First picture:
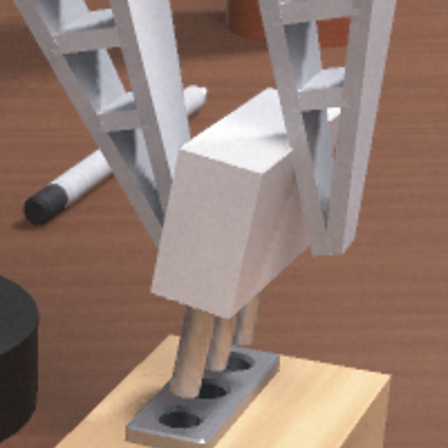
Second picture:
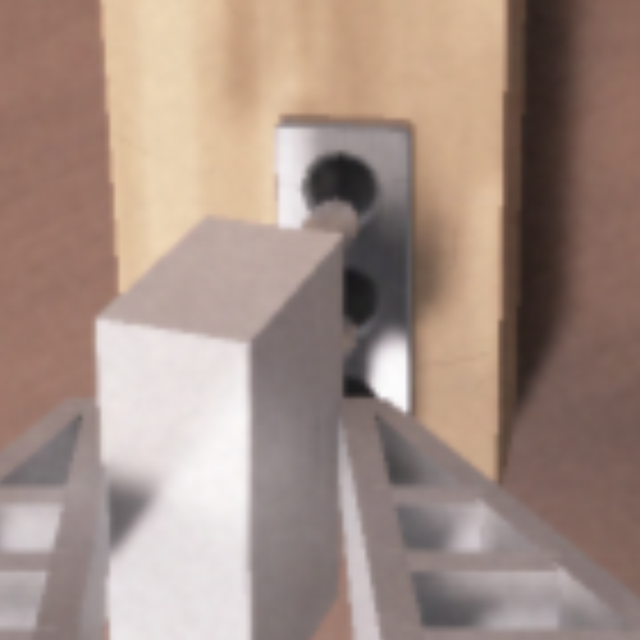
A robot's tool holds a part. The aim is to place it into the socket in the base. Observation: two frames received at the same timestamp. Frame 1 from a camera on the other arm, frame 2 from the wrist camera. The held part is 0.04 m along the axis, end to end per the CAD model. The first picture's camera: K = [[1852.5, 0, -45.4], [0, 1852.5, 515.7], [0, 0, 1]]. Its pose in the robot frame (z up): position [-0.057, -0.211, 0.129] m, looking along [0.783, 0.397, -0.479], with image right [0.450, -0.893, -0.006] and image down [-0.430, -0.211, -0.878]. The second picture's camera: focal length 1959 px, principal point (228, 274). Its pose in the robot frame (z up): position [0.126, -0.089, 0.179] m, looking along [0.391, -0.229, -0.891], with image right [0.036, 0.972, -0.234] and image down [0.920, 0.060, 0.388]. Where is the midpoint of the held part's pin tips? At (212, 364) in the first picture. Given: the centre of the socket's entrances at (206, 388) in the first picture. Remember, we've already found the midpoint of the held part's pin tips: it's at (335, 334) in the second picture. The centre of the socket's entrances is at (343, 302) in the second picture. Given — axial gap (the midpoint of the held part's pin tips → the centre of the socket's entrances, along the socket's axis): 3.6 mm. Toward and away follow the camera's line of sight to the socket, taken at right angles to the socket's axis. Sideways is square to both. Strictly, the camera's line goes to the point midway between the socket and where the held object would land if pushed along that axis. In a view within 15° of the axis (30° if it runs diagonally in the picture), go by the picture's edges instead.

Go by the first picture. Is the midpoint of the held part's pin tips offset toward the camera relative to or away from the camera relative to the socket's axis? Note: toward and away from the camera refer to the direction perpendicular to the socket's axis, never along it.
away
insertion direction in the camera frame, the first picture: [0.01, 0.88, 0.48]

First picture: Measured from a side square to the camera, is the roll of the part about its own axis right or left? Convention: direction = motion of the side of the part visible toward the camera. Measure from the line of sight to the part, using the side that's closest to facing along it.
left

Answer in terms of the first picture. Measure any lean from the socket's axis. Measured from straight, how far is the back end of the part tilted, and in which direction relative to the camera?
2°, toward the camera

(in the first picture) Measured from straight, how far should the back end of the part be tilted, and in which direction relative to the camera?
2°, away from the camera

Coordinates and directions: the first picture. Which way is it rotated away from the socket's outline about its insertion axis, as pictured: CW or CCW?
CW

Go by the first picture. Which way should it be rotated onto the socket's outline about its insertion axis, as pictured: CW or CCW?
CCW

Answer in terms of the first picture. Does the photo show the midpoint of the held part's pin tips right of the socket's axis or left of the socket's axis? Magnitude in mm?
right, 1 mm

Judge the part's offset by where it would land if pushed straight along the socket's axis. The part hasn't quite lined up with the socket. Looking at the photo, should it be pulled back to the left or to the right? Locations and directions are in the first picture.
It should be pulled back to the left.
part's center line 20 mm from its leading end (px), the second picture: (263, 424)
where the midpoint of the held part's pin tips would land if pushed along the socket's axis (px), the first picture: (210, 384)
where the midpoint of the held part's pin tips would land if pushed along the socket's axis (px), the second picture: (341, 319)
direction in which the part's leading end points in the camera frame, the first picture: [-0.13, 0.84, 0.52]
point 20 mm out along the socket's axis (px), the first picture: (213, 272)
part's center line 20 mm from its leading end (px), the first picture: (237, 251)

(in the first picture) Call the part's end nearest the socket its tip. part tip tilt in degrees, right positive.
-8

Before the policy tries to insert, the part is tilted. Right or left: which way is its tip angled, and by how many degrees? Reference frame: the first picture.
Left, 8 degrees
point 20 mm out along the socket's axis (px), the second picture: (303, 390)
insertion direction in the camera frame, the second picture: [0.23, -0.39, 0.89]
